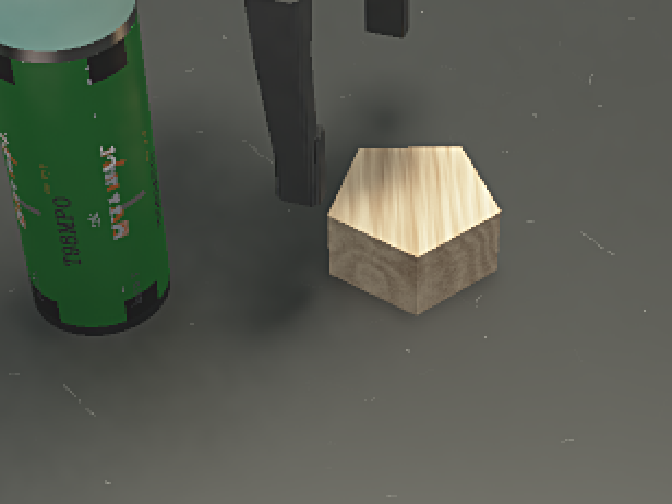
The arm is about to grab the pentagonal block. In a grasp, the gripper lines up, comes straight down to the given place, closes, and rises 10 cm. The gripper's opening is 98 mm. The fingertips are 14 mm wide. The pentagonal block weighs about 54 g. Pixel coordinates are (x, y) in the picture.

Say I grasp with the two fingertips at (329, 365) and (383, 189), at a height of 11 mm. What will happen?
A finger hits the pentagonal block on the way in.
